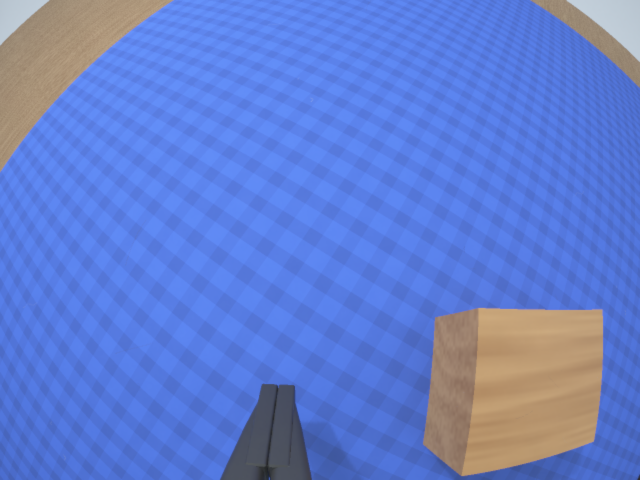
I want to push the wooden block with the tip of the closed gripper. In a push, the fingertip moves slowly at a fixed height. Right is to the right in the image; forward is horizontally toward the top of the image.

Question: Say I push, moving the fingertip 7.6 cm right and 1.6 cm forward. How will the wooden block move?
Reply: It slides, and turns clockwise by about 10° (seen from above).
